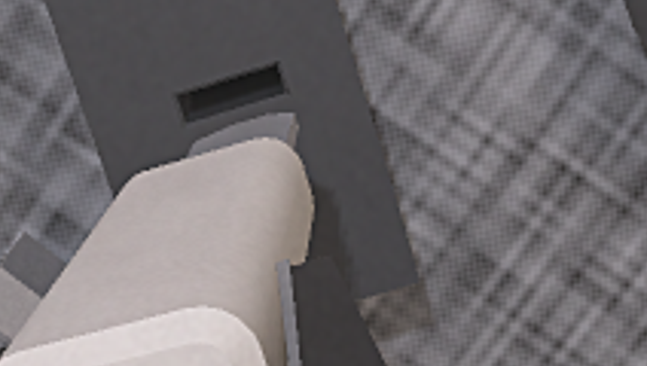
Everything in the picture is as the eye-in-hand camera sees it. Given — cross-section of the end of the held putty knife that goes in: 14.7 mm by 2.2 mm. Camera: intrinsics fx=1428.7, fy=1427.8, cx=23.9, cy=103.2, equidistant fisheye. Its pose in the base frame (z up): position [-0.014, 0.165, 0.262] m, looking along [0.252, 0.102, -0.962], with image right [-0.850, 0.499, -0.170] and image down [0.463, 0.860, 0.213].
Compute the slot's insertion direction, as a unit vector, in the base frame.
[0.00, 0.00, -1.00]
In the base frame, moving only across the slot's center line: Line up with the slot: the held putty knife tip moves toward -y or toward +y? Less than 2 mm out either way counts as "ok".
ok
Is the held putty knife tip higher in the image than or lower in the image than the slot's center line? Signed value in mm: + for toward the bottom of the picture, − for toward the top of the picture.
-1.7
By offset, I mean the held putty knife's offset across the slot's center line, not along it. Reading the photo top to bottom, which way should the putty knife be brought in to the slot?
Toward the bottom
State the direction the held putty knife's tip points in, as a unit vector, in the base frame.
[-0.05, 0.06, -1.00]
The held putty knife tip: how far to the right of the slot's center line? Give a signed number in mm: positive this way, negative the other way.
3.7
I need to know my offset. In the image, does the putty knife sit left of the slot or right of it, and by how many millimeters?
Right of it, 3.7 mm
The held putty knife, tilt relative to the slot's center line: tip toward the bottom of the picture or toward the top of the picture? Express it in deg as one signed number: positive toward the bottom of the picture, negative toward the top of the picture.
1.6
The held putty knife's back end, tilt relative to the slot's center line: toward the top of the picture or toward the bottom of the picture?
up
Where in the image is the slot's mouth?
(231, 95)
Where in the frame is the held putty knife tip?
(251, 123)
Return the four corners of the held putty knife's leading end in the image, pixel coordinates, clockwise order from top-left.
(232, 125), (268, 114), (270, 121), (234, 132)
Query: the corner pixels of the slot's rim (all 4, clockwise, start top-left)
(176, 97), (277, 65), (286, 93), (185, 125)
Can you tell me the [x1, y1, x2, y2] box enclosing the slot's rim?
[176, 65, 286, 125]
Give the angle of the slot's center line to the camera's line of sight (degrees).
12.1
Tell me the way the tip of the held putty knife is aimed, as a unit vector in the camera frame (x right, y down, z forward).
[0.24, -0.18, 0.95]
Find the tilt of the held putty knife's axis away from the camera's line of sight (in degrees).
12.3
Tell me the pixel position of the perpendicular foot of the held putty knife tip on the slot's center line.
(226, 133)
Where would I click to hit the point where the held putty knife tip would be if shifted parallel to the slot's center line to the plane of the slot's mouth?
(254, 86)
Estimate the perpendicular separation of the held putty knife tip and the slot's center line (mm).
4.1
